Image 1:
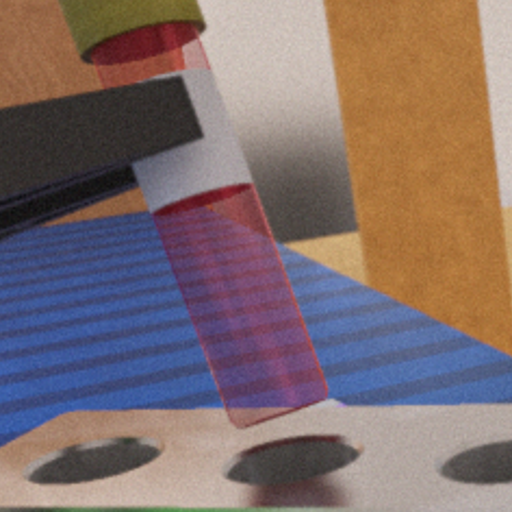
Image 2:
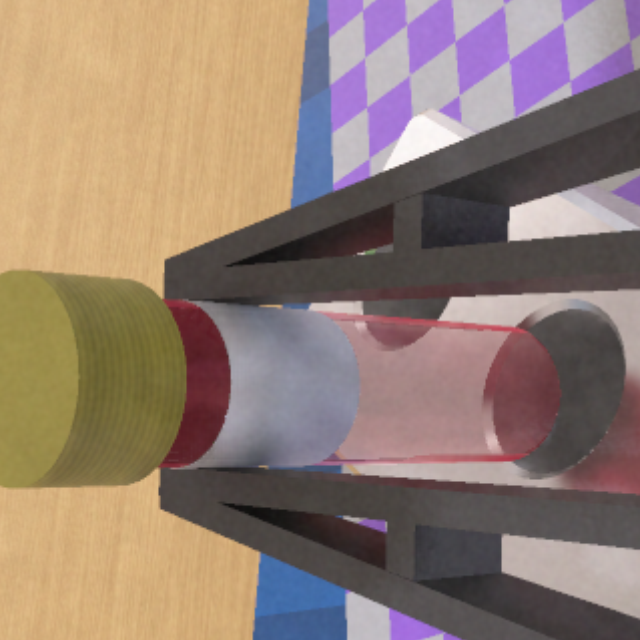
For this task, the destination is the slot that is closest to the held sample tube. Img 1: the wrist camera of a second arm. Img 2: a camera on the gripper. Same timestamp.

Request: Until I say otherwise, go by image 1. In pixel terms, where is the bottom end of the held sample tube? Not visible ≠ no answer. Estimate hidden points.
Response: [282, 413]

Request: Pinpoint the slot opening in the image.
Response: [292, 458]

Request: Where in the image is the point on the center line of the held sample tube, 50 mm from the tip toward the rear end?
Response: [132, 11]

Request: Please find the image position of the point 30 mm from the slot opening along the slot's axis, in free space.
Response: [247, 215]

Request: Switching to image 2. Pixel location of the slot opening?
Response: [550, 388]

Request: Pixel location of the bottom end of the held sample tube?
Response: [507, 394]

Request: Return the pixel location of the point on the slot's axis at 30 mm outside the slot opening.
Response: [299, 296]

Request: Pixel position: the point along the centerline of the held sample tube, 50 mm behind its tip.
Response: [77, 381]

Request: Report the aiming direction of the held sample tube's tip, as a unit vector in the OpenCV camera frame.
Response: [0.78, 0.02, 0.62]

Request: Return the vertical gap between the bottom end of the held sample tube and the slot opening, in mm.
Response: 5.3 mm

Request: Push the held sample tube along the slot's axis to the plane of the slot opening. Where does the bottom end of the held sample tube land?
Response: [547, 408]

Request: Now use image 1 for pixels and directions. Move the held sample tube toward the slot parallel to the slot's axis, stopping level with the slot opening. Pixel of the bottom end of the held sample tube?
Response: [290, 453]

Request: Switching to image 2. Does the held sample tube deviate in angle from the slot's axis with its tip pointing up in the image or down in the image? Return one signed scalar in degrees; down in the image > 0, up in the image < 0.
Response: -11

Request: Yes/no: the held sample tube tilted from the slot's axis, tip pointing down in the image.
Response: No

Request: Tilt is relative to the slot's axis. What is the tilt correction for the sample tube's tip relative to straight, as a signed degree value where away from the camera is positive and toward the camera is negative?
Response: -13°

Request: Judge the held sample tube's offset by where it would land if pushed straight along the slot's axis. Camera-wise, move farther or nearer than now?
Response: Farther
